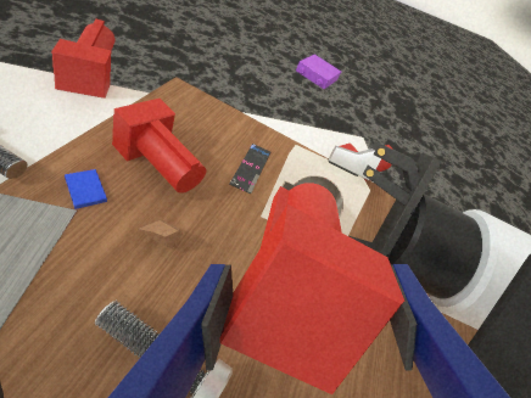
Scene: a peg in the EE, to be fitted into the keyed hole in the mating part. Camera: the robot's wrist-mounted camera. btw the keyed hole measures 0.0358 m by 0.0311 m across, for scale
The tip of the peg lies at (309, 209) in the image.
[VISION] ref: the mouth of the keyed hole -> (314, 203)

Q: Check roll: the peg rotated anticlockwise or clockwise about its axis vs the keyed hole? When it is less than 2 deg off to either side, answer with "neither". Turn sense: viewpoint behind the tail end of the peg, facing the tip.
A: clockwise

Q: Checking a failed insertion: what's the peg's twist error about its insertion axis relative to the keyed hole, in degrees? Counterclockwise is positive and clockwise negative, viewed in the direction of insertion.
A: -6°

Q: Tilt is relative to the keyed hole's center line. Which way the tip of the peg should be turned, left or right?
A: It should be turned to the right.

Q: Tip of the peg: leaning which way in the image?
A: Left

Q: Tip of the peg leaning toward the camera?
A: Yes
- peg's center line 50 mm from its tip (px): (309, 263)
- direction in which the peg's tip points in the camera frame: [0.00, -0.26, 0.97]
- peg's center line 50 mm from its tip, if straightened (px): (303, 247)
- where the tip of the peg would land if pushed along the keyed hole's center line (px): (309, 204)
